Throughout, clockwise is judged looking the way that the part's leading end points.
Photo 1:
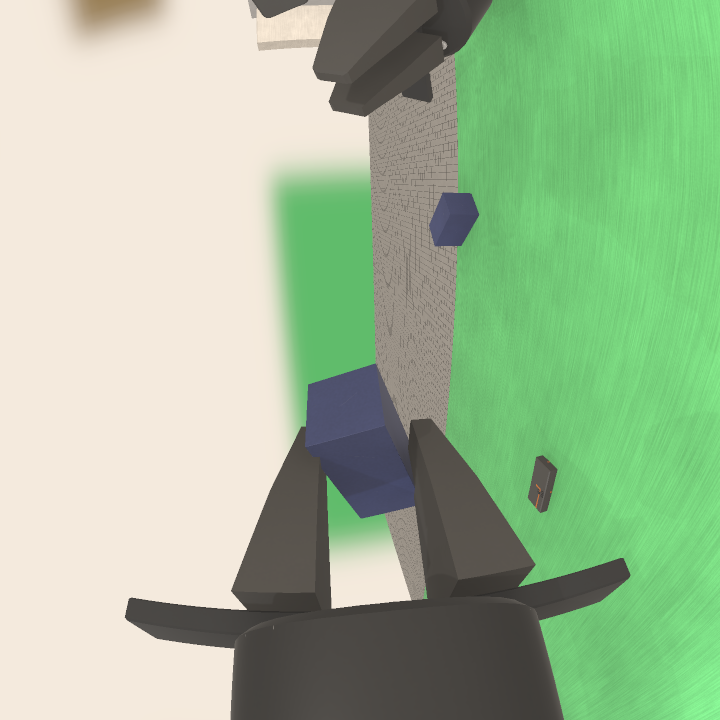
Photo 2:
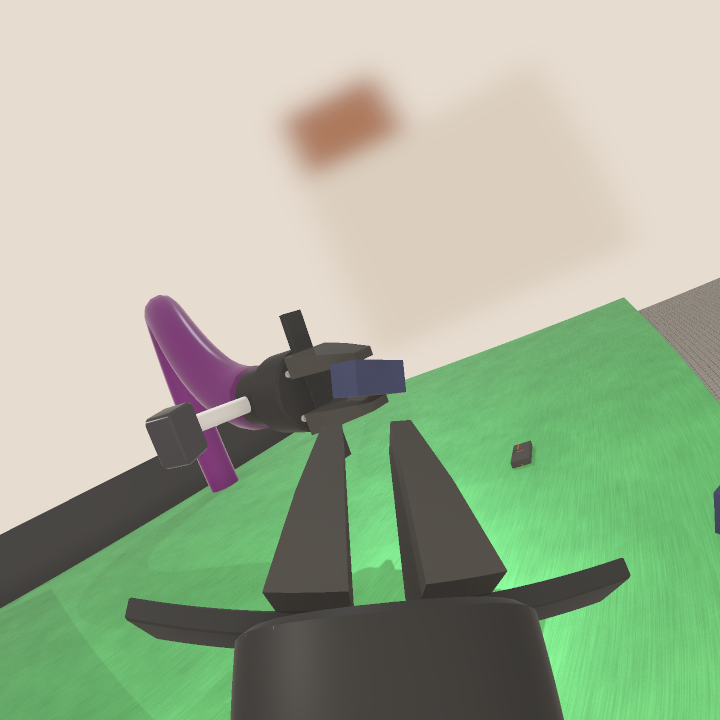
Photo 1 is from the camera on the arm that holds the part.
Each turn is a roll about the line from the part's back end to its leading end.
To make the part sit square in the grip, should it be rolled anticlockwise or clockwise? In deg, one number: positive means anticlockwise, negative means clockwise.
-18

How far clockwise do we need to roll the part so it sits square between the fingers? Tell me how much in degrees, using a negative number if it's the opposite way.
+18
